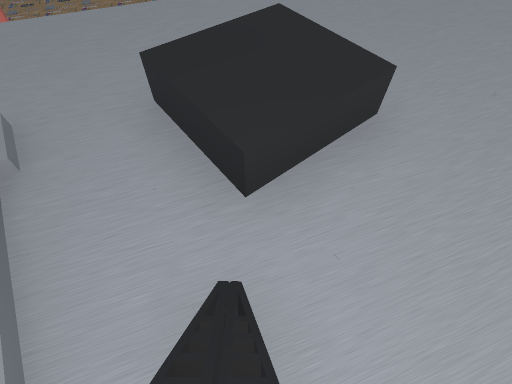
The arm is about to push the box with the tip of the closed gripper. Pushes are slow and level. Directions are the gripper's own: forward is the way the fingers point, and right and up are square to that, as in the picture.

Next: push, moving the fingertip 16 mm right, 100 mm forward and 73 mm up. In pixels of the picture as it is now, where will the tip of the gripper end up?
(262, 111)

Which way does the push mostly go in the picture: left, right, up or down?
up

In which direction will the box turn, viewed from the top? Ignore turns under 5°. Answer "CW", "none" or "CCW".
none
